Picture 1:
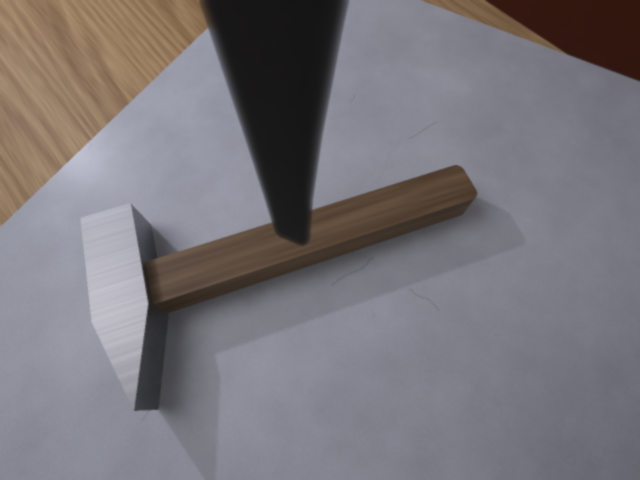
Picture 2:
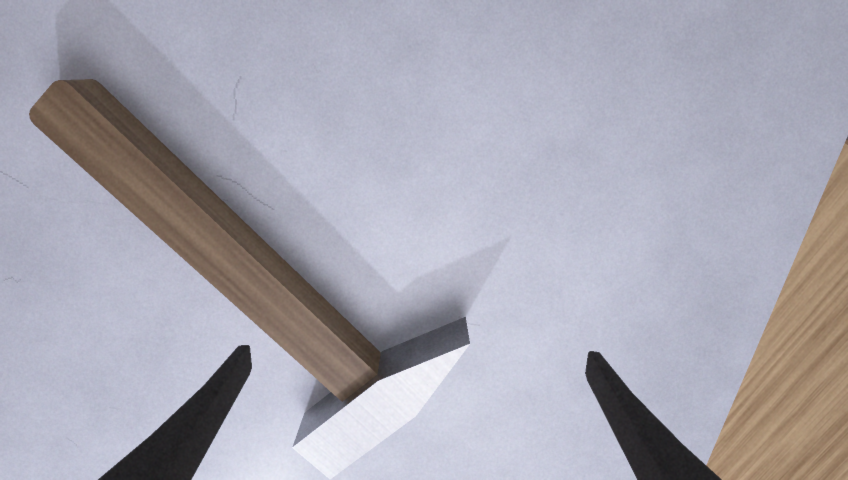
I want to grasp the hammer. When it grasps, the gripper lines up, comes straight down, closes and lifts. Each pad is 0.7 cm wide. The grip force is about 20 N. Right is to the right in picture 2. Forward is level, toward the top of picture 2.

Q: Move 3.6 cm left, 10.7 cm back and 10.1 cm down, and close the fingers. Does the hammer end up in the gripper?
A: No
